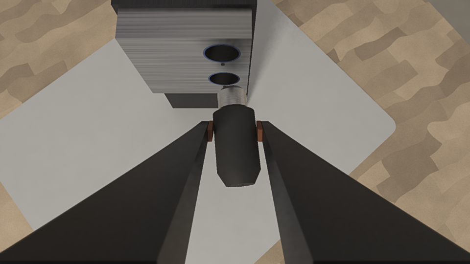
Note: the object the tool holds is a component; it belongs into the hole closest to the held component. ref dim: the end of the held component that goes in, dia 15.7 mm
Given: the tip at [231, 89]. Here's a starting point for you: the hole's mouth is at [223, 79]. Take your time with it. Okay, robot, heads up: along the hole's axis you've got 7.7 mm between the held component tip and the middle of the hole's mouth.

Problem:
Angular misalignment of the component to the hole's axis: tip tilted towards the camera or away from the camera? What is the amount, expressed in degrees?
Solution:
Away, 2°
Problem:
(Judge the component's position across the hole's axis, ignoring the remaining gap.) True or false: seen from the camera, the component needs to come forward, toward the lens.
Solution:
False
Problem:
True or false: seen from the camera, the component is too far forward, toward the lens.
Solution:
True
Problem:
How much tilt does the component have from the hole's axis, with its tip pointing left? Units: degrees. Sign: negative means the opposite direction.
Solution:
5
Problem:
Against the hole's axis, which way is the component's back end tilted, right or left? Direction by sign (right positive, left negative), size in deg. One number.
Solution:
5
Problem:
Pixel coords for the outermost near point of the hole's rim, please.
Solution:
[223, 72]
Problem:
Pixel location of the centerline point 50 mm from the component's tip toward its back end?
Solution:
[239, 181]
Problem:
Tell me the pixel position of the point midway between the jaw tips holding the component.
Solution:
[234, 126]
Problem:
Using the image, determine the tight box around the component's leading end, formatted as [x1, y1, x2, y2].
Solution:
[221, 85, 241, 93]
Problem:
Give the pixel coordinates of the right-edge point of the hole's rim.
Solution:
[238, 79]
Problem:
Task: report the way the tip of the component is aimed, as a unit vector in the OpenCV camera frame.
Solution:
[-0.09, -0.96, 0.27]
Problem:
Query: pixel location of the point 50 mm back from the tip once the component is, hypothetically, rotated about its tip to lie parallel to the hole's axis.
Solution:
[231, 181]
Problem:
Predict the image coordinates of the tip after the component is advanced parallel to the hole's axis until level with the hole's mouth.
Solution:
[231, 76]
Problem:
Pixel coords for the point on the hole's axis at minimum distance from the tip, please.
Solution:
[223, 91]
